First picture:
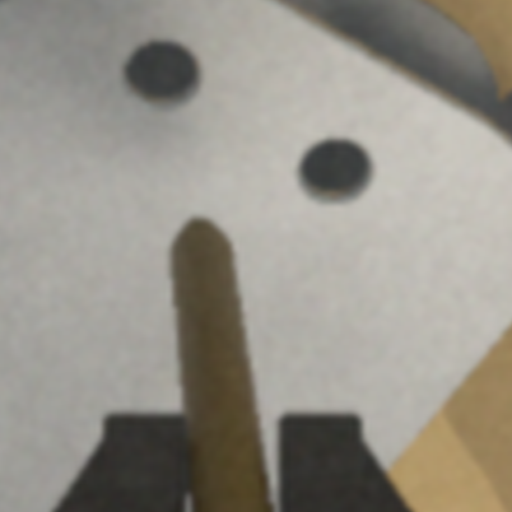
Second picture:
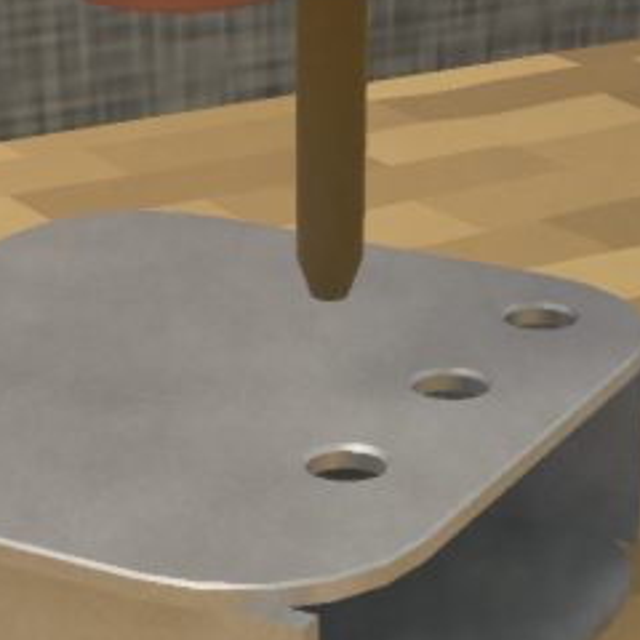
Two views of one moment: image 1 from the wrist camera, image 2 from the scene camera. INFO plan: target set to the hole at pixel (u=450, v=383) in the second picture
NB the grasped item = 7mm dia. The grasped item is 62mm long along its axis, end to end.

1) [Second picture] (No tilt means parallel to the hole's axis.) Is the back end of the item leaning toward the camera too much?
Yes

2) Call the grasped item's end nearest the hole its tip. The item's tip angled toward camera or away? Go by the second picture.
away

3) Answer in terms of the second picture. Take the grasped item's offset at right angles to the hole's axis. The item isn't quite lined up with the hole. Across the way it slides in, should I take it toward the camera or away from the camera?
away

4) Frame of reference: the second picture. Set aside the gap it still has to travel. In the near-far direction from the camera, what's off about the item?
It's too near the camera.

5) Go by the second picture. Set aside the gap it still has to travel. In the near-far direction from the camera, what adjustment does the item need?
Move it farther from the camera.

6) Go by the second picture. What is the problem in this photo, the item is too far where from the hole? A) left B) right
A
